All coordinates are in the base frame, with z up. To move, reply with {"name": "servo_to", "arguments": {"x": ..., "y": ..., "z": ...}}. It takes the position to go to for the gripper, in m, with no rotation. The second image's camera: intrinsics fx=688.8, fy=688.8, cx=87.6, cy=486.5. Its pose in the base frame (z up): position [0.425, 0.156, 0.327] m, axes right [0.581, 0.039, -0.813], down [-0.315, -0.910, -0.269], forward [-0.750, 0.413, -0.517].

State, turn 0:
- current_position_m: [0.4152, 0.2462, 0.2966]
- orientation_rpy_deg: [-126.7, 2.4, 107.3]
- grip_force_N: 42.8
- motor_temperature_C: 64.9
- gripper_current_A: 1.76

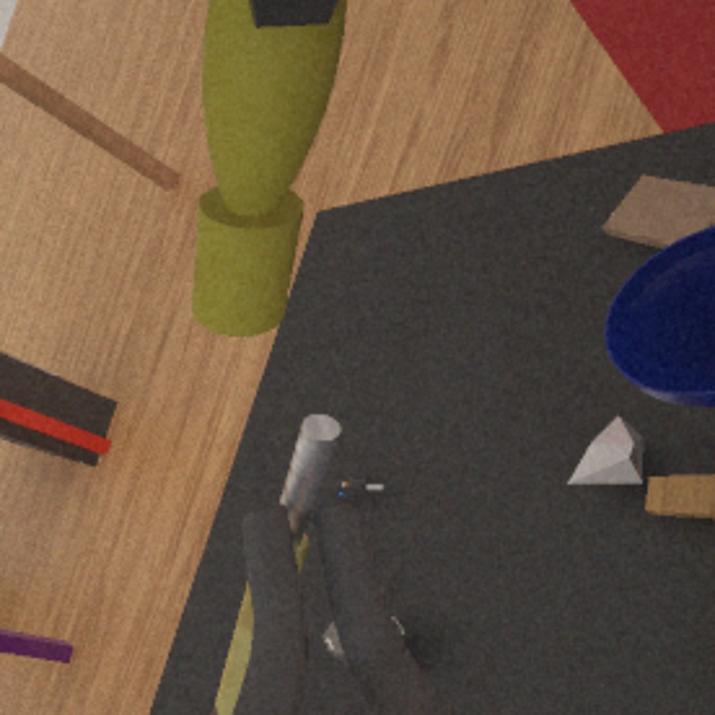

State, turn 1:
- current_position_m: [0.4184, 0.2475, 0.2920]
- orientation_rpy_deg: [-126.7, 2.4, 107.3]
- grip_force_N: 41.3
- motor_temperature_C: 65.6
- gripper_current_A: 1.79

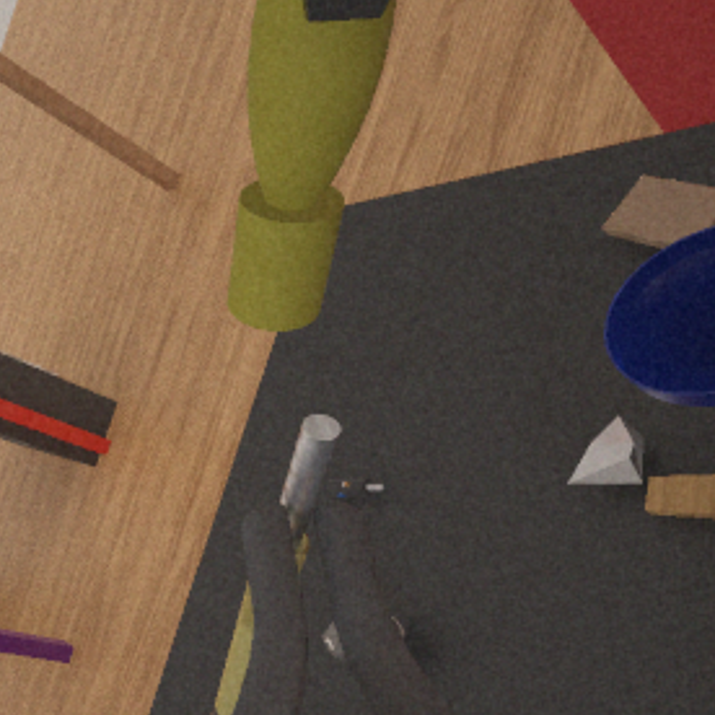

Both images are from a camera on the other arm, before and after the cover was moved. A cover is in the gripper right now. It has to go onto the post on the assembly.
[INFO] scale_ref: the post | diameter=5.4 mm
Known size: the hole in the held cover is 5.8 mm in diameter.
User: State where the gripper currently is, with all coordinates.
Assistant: [0.4184, 0.2475, 0.2920]
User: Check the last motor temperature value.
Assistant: 65.6 C
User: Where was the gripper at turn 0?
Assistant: [0.4152, 0.2462, 0.2966]
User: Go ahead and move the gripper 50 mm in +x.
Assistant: {"name": "servo_to", "arguments": {"x": 0.4684, "y": 0.2475, "z": 0.2920}}
